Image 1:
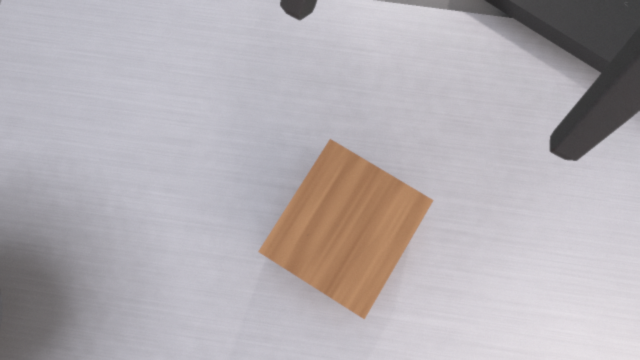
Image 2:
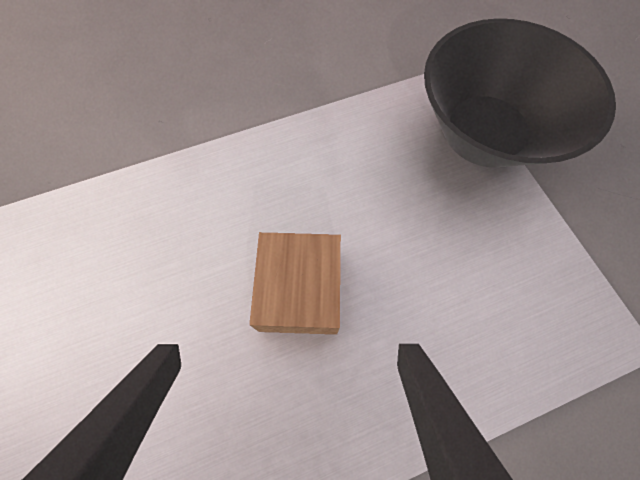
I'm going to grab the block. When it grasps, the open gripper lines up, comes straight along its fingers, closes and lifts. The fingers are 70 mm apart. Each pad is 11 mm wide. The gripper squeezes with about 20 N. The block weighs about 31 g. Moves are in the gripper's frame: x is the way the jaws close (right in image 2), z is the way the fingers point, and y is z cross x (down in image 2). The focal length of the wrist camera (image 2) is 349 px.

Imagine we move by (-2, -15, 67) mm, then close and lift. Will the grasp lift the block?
No

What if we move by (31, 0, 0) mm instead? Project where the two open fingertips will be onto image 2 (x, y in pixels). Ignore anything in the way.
(278, 354) and (495, 354)

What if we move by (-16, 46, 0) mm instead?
(152, 461) and (345, 460)

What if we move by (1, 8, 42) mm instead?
(220, 310) and (377, 309)
